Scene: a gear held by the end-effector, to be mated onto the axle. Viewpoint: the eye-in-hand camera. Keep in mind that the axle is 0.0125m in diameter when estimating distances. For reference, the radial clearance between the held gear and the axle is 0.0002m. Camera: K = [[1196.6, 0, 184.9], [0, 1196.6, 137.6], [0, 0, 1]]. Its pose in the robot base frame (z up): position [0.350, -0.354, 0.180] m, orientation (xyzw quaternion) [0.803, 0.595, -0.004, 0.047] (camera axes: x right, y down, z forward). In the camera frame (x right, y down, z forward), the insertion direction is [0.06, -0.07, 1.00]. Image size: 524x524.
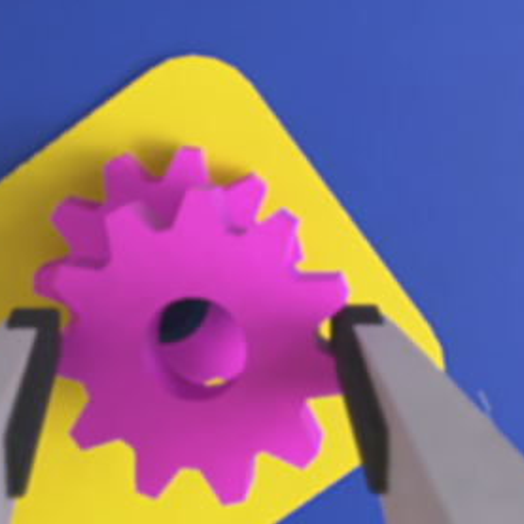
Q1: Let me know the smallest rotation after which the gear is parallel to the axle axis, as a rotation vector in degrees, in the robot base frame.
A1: [-6, 5, 0]

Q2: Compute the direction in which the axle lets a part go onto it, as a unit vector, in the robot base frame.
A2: [0.00, 0.00, -1.00]

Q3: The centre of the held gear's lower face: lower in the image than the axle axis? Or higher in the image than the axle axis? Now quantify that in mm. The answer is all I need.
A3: Lower, 3.5 mm

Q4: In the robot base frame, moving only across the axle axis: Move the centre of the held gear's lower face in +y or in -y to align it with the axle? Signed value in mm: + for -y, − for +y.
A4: 4.7

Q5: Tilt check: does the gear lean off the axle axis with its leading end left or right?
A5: Right

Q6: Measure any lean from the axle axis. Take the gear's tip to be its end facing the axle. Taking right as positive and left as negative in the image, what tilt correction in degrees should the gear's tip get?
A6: -7°

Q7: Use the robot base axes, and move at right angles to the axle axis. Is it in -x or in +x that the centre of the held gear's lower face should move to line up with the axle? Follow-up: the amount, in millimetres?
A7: -x, 5.2 mm
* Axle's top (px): (162, 301)
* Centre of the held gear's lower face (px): (206, 335)
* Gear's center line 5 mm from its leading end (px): (199, 342)
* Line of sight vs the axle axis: 13°
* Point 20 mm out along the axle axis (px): (148, 337)
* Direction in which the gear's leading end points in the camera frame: [0.18, -0.02, 0.98]

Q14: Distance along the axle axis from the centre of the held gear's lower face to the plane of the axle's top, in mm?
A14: Unclear from nearly end-on: roughly 0 to 16 mm. A side view would settle it.
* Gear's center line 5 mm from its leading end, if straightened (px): (204, 344)
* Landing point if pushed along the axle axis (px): (207, 328)
